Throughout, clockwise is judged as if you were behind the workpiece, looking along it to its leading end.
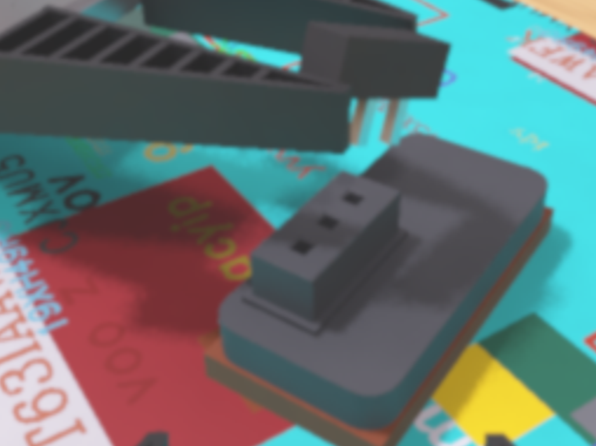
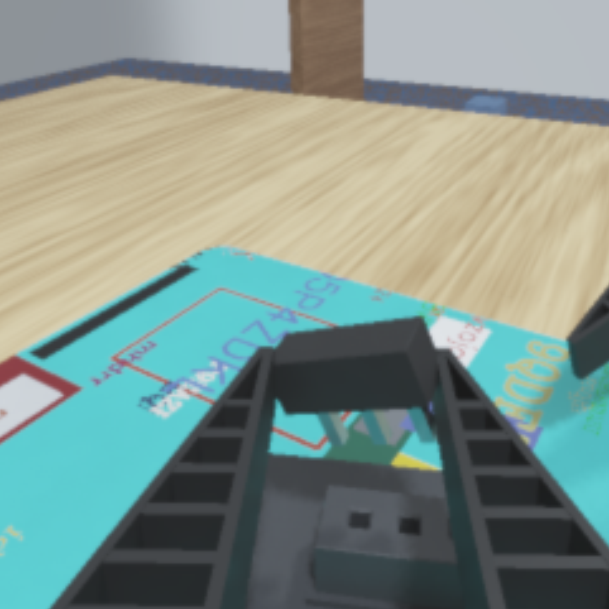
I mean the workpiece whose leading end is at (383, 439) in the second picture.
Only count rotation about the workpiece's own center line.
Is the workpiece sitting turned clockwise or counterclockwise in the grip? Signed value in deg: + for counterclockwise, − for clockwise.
-23
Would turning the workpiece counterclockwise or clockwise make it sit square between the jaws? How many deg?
Counterclockwise, 23°
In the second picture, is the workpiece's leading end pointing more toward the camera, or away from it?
Away
